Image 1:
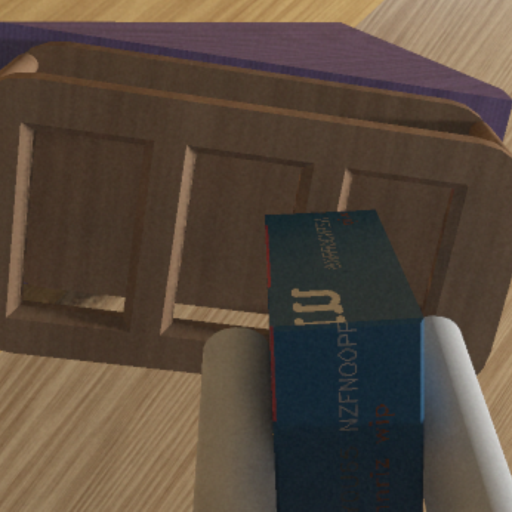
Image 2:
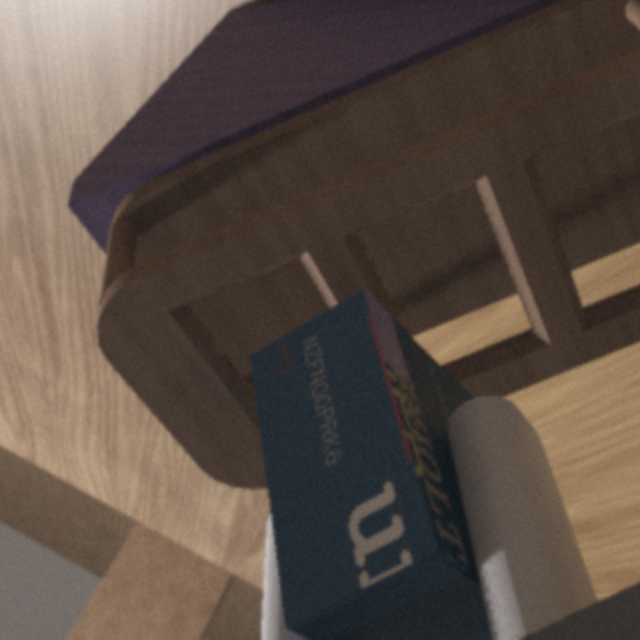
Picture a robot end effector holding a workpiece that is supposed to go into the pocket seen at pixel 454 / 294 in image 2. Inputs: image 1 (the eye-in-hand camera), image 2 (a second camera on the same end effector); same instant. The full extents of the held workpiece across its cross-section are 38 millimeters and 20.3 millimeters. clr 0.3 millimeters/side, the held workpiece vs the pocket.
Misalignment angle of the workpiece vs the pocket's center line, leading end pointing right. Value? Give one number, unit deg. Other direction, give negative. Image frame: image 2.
-1

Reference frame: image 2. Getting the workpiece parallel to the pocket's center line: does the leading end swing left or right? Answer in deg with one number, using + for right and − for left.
+1

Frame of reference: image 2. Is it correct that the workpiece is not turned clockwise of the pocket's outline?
Yes

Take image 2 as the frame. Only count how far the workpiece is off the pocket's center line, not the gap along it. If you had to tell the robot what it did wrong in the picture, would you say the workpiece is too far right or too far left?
I'd say it's too far left.

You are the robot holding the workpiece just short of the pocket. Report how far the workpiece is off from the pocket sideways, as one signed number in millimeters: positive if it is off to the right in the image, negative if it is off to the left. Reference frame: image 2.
-17 mm

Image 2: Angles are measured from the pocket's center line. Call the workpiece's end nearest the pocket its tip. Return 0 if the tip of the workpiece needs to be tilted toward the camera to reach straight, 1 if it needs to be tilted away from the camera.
1

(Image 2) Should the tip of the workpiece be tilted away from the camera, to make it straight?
Yes

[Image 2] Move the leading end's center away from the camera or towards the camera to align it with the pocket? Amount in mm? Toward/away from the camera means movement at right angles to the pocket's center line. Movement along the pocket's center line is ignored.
0 mm
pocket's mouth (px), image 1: [235, 252]
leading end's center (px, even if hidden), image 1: [322, 307]
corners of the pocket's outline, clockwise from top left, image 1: [195, 156], [303, 171], [271, 340], [170, 328]
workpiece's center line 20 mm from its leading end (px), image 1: [333, 368]
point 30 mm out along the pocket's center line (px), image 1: [228, 348]
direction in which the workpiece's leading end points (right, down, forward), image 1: [-0.07, -0.17, 0.98]
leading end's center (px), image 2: [371, 377]
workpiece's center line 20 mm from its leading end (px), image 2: [400, 490]
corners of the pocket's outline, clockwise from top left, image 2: [358, 240], [478, 189], [538, 342], [434, 384]
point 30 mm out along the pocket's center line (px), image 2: [508, 433]
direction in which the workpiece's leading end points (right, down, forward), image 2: [-0.21, -0.61, 0.77]
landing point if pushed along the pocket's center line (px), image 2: [358, 324]
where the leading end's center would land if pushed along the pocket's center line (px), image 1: [317, 272]

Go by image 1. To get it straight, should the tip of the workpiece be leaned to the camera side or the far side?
Lean it 6° to the camera side.

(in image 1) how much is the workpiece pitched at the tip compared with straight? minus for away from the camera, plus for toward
-6°

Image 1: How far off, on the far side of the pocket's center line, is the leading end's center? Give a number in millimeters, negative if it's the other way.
+5

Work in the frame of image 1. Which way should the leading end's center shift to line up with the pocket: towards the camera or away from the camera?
towards
